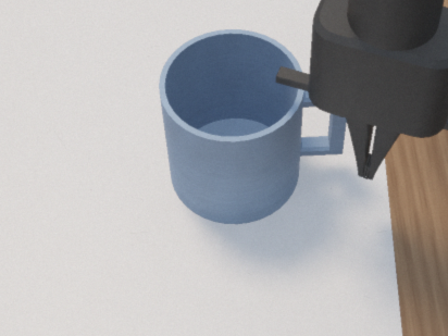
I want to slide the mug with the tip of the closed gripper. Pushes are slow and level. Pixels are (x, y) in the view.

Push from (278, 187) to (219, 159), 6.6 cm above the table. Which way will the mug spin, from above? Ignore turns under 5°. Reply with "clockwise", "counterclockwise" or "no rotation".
clockwise
